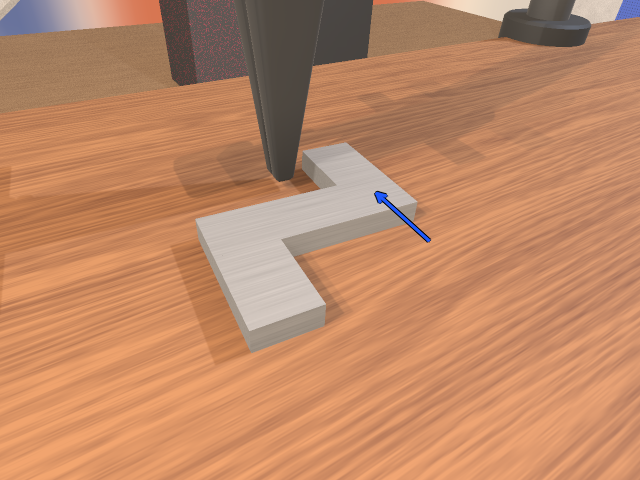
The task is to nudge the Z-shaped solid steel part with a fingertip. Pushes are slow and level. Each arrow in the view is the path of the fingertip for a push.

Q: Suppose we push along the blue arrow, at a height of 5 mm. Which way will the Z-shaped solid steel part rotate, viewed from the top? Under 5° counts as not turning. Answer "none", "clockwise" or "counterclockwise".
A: counterclockwise

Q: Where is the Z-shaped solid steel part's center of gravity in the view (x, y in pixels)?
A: (311, 220)
